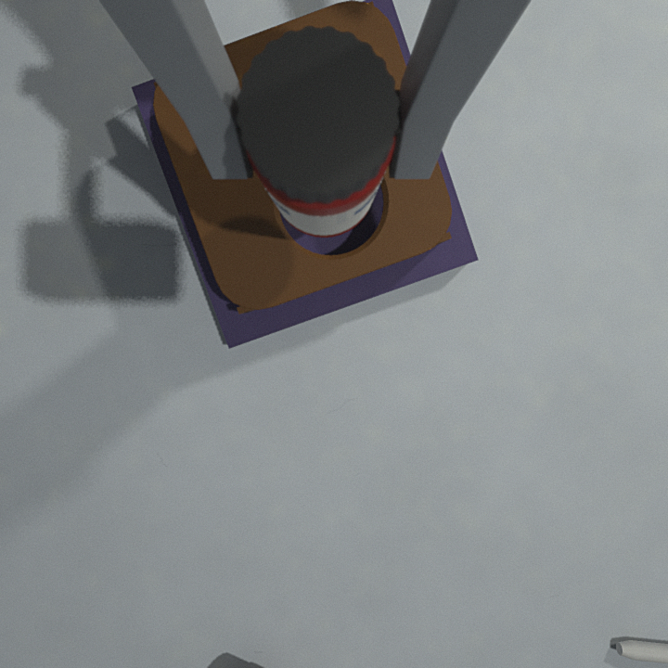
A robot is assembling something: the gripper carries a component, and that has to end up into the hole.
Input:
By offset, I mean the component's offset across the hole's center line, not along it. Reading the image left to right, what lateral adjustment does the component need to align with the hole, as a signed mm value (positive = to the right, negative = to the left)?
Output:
+2 mm
